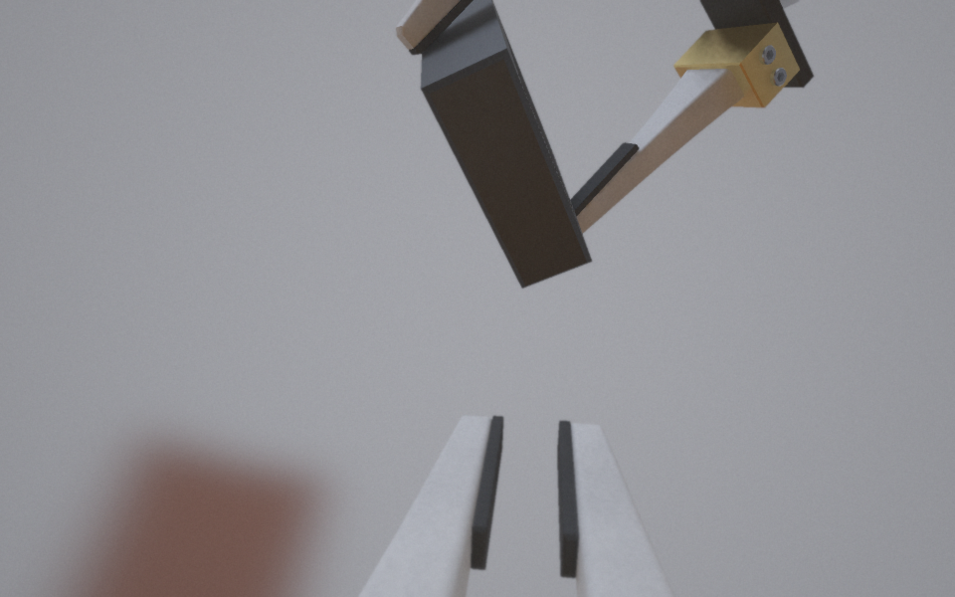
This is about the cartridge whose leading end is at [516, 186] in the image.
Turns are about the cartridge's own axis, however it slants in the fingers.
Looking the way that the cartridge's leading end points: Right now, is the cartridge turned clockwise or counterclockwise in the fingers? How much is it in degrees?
15° counterclockwise
